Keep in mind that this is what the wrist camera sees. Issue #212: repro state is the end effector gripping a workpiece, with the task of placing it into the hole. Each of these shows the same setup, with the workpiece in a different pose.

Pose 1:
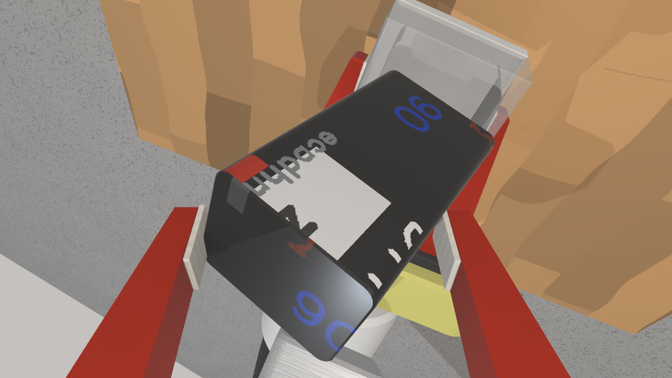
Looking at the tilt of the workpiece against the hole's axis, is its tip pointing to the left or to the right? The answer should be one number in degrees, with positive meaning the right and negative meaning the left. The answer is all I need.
18
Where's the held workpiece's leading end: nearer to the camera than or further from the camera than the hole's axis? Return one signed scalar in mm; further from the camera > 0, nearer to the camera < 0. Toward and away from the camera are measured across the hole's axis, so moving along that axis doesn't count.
2.2
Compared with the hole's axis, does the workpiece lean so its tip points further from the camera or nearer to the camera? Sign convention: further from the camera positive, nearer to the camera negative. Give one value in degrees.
4
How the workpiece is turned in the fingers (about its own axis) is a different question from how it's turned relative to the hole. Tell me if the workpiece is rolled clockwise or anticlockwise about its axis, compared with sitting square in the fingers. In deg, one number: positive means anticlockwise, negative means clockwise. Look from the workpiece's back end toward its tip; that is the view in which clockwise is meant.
-21
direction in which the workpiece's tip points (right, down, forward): [0.54, -0.47, 0.69]

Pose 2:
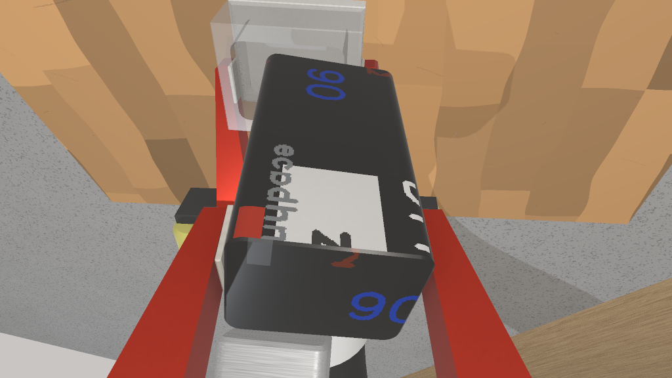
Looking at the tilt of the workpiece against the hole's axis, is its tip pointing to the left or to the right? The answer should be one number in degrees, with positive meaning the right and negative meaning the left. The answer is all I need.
-6
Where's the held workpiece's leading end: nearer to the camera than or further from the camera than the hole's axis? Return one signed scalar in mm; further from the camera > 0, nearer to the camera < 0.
-8.4
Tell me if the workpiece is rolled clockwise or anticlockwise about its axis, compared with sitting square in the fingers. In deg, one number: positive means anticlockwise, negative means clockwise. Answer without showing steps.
-8
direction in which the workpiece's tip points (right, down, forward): [-0.01, -0.69, 0.73]

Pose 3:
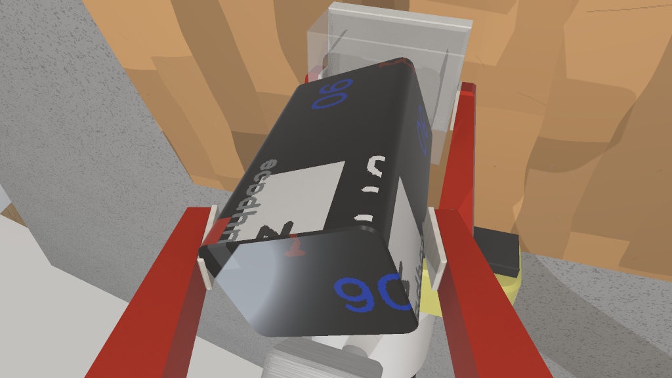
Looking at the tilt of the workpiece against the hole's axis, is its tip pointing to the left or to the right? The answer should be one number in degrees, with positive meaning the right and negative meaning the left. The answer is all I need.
-5
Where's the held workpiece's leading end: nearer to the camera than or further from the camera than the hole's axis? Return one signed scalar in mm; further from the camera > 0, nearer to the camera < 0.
-2.1
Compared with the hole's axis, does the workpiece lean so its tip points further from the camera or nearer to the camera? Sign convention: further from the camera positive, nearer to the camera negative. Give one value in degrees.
4
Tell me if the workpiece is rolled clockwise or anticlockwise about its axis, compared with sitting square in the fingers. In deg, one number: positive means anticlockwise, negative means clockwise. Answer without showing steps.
22
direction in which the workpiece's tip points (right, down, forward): [0.21, -0.63, 0.74]

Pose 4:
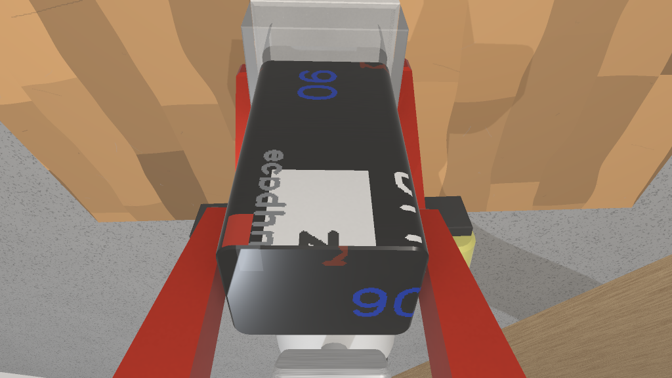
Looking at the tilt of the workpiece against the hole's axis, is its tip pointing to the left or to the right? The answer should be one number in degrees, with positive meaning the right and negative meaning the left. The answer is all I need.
0
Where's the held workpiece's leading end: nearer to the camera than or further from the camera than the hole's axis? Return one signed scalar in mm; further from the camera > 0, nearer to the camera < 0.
0.0
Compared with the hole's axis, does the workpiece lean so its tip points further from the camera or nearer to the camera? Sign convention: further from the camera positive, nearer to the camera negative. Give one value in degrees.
0
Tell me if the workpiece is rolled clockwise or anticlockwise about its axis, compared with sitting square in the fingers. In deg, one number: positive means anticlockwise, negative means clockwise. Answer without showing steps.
0
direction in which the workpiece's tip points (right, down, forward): [-0.01, -0.69, 0.73]

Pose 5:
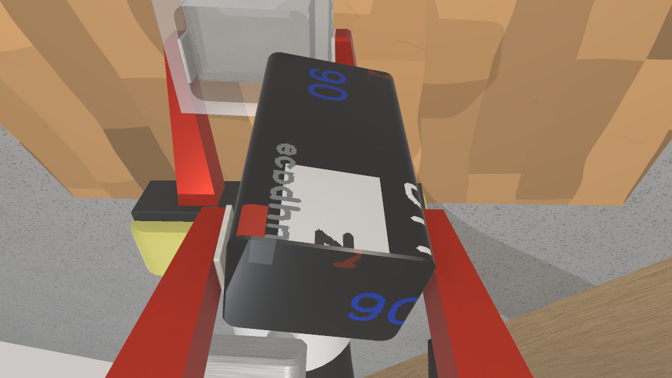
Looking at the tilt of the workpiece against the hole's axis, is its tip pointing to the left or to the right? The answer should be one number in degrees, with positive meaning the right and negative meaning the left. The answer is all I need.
-3
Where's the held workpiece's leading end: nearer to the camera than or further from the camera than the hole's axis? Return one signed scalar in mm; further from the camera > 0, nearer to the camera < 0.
5.1
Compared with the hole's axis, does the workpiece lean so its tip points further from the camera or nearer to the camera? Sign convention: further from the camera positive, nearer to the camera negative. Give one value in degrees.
2
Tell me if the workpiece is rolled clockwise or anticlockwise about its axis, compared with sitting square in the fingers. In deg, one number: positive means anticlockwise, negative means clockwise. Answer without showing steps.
-10
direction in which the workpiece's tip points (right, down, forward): [-0.01, -0.69, 0.73]

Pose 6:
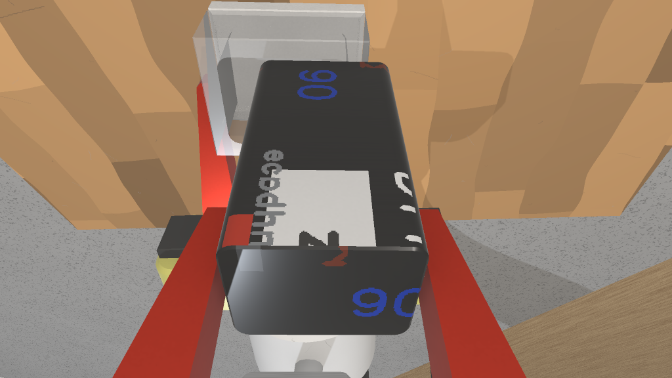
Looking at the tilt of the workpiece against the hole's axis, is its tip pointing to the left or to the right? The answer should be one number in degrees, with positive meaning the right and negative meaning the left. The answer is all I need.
0
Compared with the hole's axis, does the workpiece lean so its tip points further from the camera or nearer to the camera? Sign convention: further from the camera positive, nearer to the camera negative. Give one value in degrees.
0
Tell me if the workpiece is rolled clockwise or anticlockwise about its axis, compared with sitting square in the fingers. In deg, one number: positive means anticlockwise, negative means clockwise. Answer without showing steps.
0
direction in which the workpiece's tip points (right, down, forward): [-0.01, -0.69, 0.73]

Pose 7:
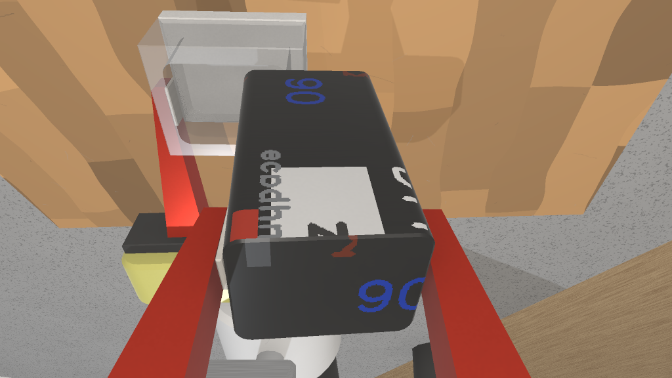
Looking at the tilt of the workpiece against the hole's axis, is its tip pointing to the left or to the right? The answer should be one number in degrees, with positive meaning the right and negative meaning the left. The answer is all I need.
-4
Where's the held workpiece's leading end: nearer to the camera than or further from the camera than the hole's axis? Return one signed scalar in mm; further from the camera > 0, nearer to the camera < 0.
-8.8
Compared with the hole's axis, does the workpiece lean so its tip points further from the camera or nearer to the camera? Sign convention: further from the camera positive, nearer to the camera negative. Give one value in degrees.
5
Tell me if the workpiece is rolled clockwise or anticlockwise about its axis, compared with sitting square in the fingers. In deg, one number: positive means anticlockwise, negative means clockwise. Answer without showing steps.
-2
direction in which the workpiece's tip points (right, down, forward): [-0.10, -0.64, 0.76]

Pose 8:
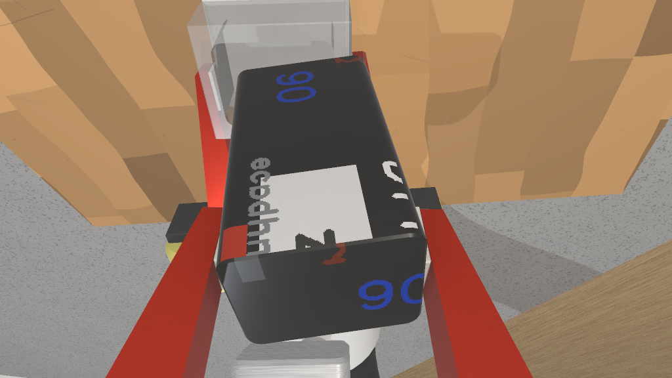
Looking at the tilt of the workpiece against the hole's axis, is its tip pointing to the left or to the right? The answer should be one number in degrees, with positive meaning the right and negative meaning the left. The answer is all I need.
-5
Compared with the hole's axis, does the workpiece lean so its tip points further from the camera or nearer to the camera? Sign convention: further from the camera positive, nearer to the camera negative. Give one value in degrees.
1
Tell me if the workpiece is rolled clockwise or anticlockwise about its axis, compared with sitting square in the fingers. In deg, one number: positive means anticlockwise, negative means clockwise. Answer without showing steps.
6
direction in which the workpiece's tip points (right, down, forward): [-0.11, -0.68, 0.72]
